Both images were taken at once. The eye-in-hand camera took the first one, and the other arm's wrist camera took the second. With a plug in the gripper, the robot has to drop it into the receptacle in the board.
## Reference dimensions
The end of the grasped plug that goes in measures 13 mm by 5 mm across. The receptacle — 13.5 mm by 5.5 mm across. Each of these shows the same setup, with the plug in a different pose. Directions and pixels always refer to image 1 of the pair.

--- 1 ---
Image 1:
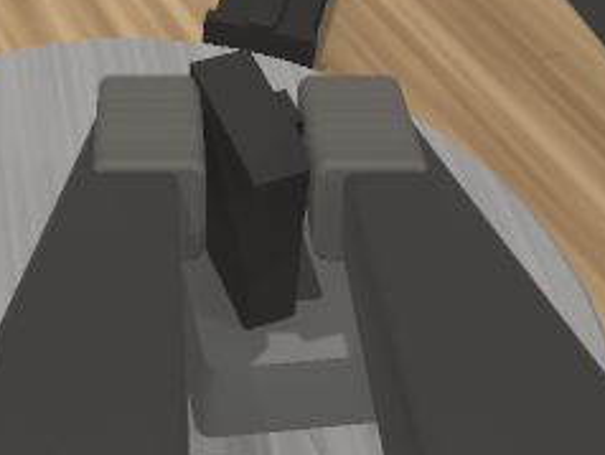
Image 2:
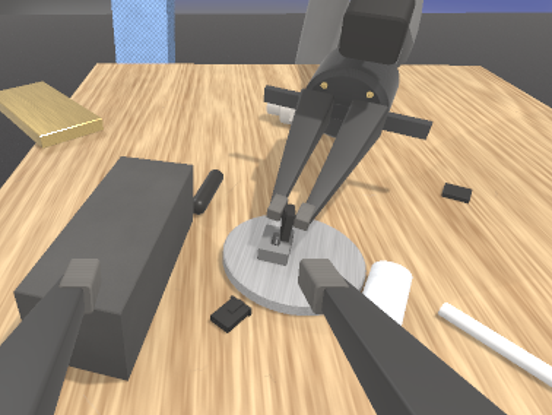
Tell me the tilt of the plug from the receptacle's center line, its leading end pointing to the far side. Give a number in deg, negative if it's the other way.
6
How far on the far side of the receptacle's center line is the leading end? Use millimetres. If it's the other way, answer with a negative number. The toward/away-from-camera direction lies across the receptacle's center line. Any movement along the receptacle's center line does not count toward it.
-4
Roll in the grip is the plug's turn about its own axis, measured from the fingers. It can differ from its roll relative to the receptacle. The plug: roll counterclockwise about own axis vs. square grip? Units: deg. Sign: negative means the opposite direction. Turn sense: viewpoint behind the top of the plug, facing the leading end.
20
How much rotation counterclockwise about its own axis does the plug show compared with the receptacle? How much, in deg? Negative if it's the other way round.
11
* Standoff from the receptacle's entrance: 1 mm

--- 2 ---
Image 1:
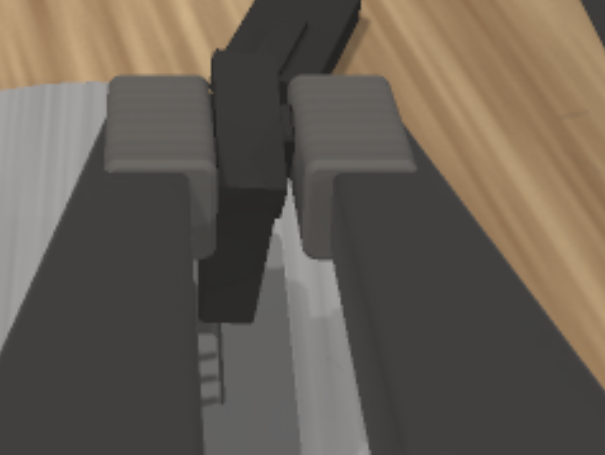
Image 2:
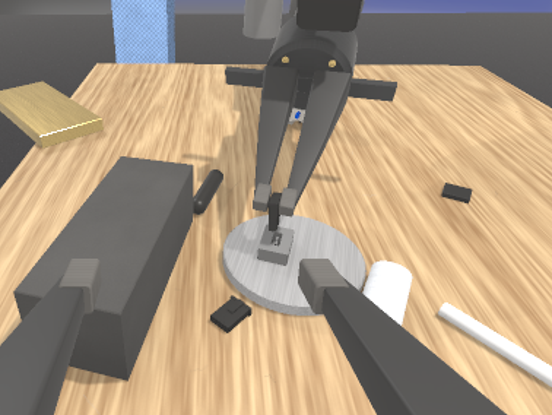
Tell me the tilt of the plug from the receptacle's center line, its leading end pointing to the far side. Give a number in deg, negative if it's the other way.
3
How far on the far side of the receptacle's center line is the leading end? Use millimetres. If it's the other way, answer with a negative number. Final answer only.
1
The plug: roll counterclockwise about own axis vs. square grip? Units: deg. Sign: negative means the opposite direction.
0
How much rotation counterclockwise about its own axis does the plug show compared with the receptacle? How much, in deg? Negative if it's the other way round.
0
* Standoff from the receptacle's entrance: 10 mm
